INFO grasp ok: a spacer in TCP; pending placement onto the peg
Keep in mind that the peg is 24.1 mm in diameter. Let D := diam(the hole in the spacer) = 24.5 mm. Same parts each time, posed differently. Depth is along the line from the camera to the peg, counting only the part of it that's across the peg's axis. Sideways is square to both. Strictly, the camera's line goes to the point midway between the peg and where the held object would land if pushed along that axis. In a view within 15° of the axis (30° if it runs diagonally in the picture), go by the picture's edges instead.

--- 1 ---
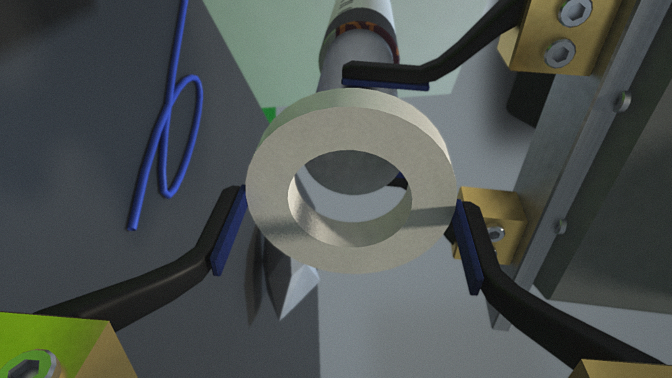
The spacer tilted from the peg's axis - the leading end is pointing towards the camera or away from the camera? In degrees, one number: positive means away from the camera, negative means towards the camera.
0
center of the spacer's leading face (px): (351, 179)
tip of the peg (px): (352, 154)
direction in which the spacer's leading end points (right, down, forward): [0.07, -0.60, 0.80]
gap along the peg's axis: 10 mm

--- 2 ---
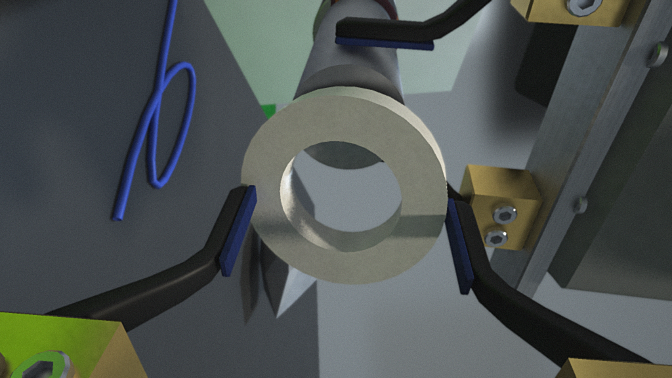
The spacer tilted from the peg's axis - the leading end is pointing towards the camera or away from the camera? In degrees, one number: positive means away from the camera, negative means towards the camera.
10
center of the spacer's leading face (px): (346, 182)
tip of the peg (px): (347, 121)
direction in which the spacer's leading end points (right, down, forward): [0.21, -0.43, 0.88]
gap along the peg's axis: 5 mm

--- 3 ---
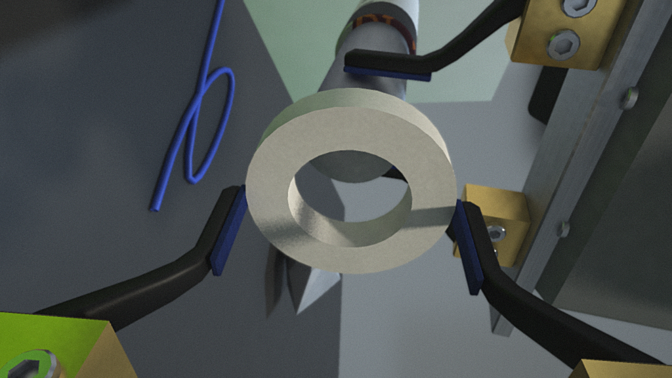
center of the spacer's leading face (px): (351, 179)
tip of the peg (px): (349, 141)
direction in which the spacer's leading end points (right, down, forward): [0.07, -0.60, 0.80]
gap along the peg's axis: 12 mm

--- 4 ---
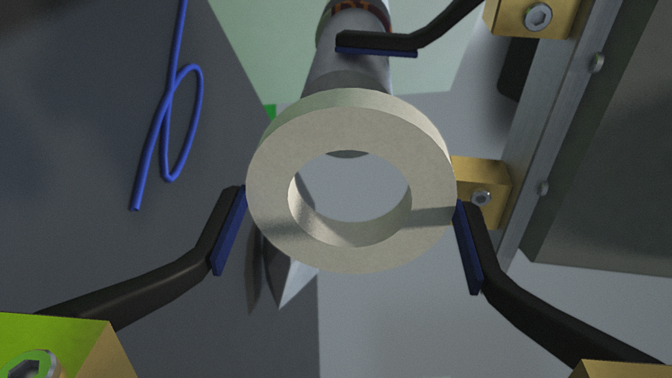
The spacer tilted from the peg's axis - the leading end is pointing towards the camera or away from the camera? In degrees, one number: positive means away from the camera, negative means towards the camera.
0
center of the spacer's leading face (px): (351, 179)
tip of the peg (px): (345, 117)
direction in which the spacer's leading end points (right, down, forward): [0.07, -0.60, 0.80]
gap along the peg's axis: 20 mm

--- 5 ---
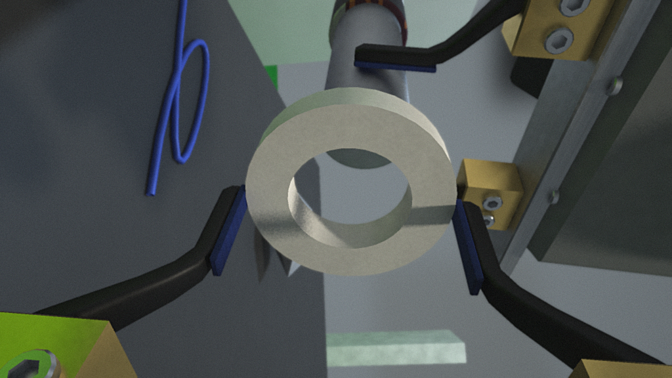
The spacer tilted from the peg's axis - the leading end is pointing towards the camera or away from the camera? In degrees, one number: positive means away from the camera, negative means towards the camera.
8
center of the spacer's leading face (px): (350, 179)
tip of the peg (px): (364, 133)
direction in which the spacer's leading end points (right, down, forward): [0.06, -0.57, 0.82]
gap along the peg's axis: 20 mm

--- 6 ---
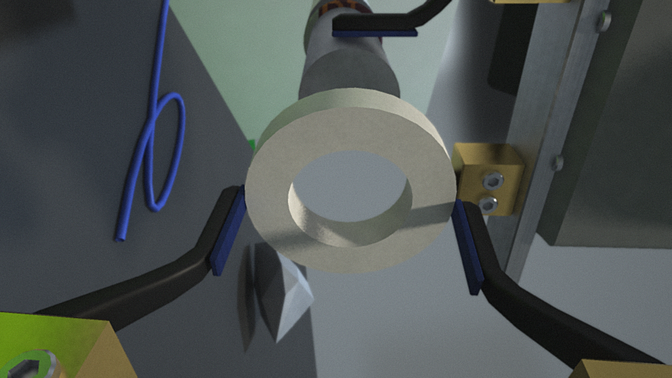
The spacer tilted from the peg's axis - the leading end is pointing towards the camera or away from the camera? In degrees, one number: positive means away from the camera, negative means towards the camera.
-5
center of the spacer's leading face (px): (349, 179)
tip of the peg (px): (349, 100)
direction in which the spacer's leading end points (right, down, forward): [0.00, -0.60, 0.80]
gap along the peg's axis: 17 mm

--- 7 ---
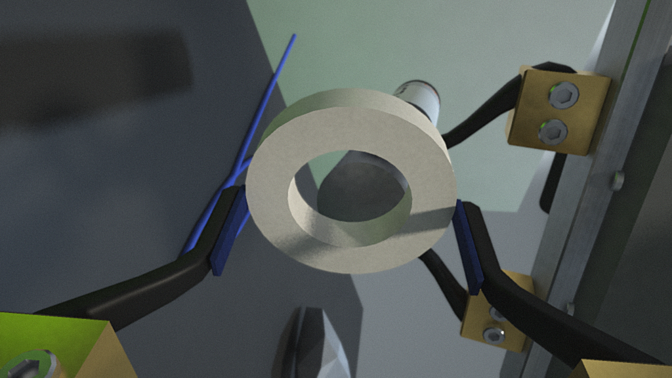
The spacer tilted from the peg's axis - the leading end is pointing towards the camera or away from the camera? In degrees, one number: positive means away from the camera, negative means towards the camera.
-9
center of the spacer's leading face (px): (351, 179)
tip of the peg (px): (361, 206)
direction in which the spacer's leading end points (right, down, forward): [0.07, -0.60, 0.80]
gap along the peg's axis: 14 mm

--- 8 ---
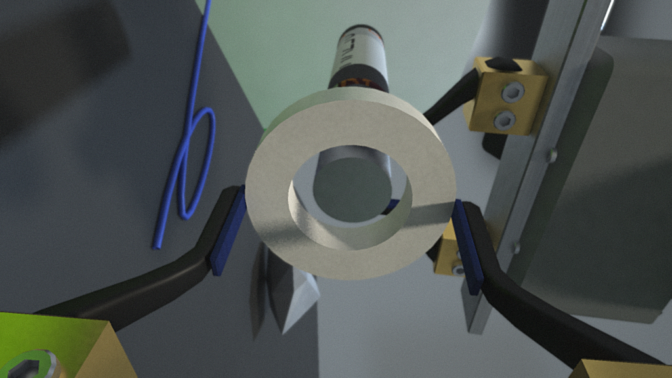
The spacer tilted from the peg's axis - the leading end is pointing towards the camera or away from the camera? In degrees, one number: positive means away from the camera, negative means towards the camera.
4
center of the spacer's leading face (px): (349, 181)
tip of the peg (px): (352, 191)
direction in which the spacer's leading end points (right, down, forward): [0.01, -0.51, 0.86]
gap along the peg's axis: 28 mm
